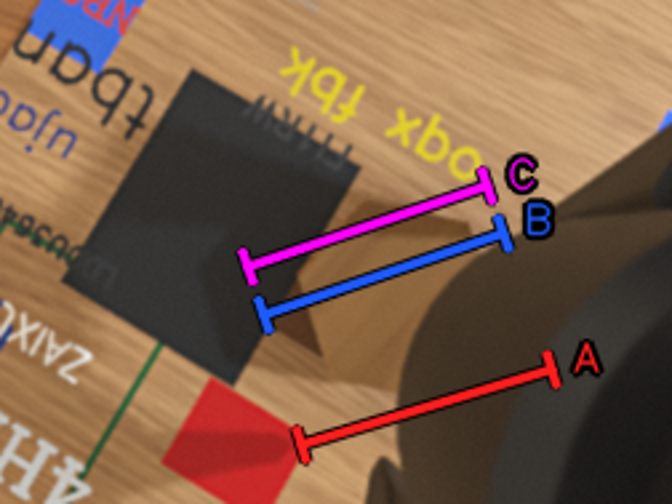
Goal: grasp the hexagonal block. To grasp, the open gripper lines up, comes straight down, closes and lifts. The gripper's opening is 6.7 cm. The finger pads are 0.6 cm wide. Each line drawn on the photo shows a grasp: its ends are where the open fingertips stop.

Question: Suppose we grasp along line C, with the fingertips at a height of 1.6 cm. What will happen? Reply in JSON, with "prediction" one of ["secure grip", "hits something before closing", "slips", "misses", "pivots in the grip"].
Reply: {"prediction": "slips"}
